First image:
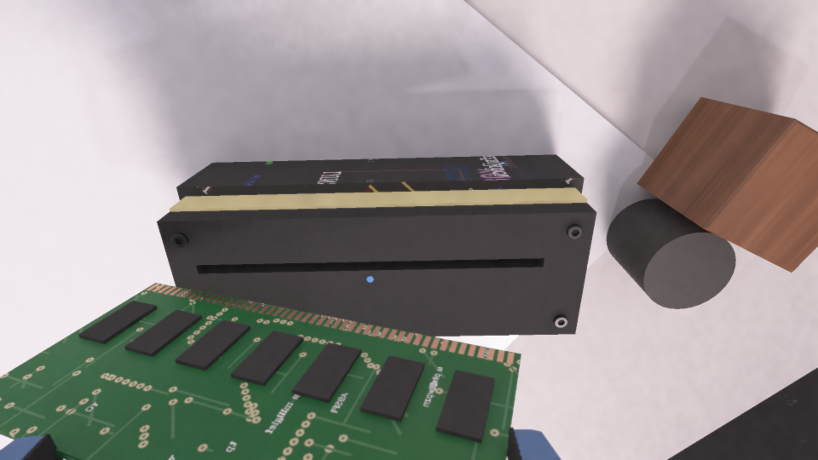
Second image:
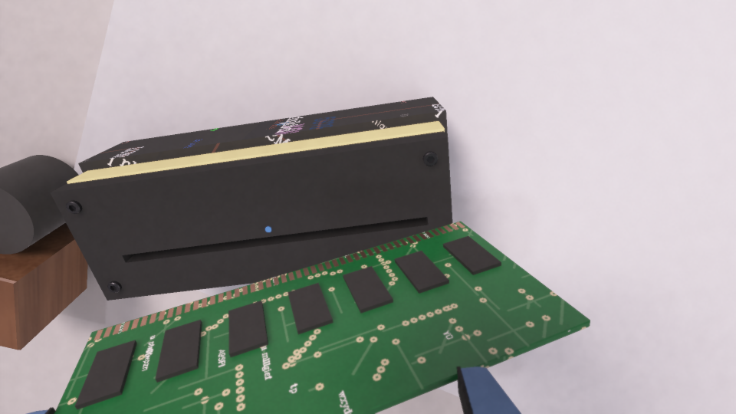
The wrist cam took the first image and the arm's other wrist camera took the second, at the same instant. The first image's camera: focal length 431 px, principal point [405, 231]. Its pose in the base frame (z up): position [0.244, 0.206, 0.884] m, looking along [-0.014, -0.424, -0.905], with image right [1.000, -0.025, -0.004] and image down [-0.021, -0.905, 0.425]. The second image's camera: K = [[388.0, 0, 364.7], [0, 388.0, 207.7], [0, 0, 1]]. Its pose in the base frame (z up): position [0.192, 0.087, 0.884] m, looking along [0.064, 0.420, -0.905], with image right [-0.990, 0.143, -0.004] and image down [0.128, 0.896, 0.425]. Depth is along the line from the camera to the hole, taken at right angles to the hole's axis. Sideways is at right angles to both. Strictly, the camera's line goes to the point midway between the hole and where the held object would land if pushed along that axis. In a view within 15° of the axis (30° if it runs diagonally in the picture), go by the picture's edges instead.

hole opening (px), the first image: [369, 266]
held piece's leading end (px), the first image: [313, 315]
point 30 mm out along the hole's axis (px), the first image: [358, 331]
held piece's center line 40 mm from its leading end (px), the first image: [190, 451]
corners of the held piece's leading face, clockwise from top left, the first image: [163, 283], [508, 350], [508, 356], [164, 288]
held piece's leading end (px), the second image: [296, 272]
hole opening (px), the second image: [271, 240]
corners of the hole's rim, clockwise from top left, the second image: [126, 254], [423, 217], [423, 225], [129, 262]
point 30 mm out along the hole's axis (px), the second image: [245, 299]
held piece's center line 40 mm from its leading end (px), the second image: [332, 389]
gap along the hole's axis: 22.0 mm
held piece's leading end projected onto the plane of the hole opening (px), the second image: [308, 233]
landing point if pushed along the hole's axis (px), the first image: [328, 270]
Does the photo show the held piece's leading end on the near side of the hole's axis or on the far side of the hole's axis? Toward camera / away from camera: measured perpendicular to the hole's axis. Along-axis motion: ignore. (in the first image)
far side
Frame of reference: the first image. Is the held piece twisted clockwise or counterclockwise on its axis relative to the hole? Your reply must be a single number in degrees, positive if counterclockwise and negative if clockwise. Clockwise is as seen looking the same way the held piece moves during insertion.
0
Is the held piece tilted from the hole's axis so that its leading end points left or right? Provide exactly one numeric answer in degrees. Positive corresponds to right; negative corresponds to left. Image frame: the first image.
18
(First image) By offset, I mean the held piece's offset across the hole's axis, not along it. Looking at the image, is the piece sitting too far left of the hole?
Yes
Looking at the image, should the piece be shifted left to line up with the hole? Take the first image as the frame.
No
